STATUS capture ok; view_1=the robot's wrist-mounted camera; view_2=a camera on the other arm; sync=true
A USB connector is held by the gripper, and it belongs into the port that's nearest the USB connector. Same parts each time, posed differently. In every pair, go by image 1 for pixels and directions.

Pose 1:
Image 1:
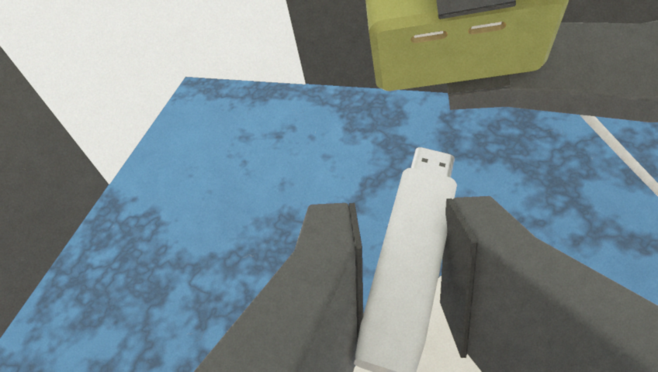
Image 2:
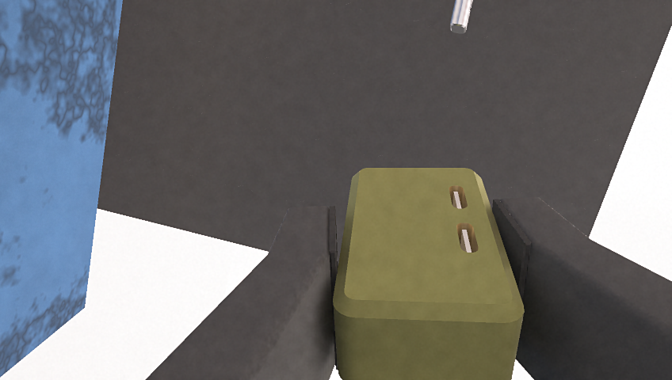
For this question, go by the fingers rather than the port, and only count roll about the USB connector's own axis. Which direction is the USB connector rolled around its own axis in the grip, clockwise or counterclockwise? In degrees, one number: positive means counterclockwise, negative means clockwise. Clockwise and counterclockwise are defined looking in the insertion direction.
-2.2
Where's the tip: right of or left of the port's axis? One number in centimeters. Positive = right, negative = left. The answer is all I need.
-0.3
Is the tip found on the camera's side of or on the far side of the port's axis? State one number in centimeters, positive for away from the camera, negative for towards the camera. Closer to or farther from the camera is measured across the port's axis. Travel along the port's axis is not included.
+0.2
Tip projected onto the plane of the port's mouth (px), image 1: (417, 44)

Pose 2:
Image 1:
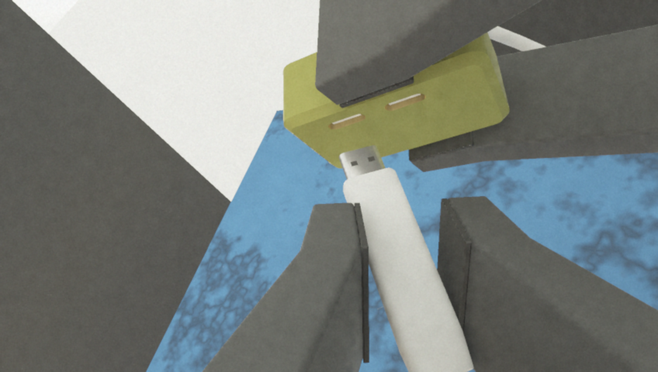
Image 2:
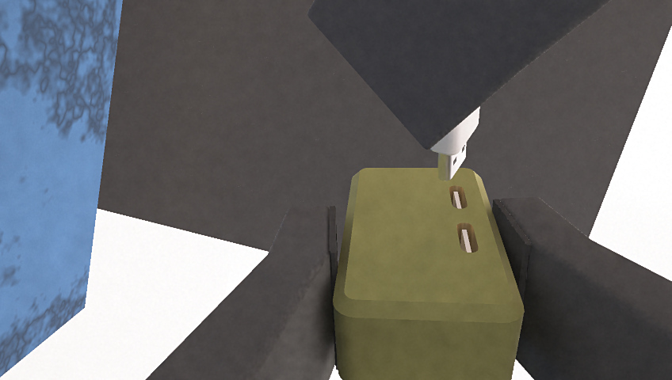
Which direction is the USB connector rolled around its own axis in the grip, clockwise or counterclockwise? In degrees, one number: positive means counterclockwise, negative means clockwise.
+0.5
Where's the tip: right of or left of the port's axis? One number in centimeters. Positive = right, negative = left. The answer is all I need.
+0.2
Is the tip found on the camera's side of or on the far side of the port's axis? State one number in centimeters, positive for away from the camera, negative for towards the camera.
+0.1
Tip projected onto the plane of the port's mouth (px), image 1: (355, 123)
